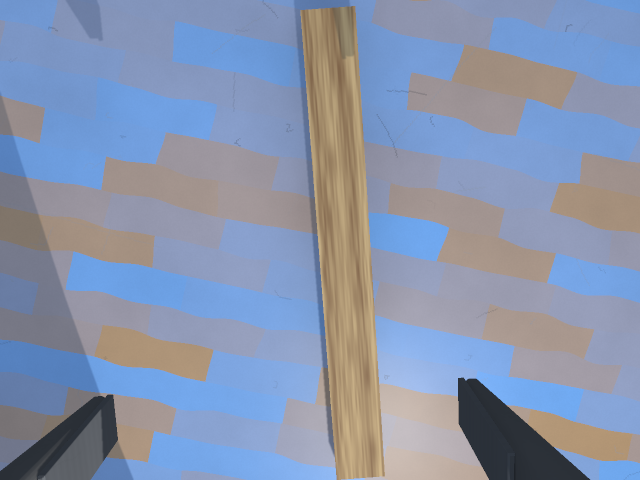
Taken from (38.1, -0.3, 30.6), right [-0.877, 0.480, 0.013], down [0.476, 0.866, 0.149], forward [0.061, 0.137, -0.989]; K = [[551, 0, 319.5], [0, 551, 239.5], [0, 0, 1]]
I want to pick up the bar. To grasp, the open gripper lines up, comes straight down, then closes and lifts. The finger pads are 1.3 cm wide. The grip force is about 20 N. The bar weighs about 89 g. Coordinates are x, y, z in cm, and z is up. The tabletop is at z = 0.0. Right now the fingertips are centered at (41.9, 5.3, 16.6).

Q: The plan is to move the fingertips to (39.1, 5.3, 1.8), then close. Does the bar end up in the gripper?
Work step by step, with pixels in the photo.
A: Open fingertips: (259, 263) and (432, 255)
Their height above the table: 1.8 cm
Way in: clear.
The fingers overlap it by 0.4 cm from their tips.
Width at the pads: 2.6 cm
Once gripped, the pads press on it head-on.
Weight: about 89 g
Center of mass: (344, 254), 0.1 cm horizontally from the middle of where it's gripped
The pads can hold that.
Answer: Yes.

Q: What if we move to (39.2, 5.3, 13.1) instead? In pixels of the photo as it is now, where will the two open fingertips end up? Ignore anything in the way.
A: (224, 329) and (504, 316)

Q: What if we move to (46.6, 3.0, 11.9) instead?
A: (14, 363) and (275, 350)

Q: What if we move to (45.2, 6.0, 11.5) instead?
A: (98, 411) and (350, 399)

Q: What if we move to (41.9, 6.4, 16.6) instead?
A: (139, 452) and (477, 436)

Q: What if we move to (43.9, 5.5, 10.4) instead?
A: (131, 371) and (372, 360)

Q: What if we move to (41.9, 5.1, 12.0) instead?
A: (159, 351) and (421, 339)
